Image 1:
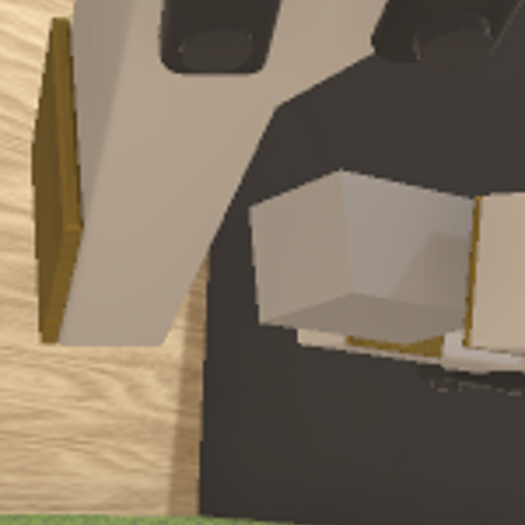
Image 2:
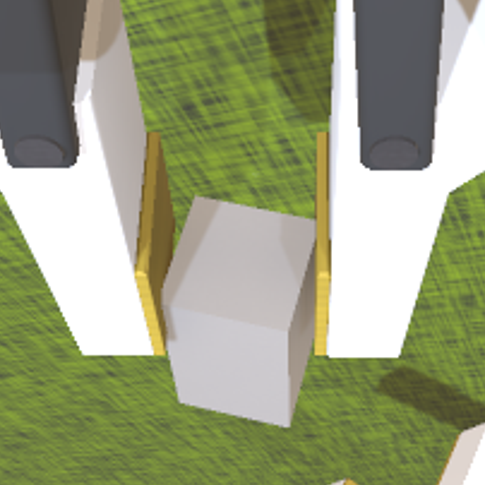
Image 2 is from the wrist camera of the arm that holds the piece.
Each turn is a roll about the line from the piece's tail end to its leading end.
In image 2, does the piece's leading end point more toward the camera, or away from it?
away
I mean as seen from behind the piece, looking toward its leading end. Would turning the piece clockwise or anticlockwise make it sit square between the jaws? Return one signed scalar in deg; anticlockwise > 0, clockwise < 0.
14
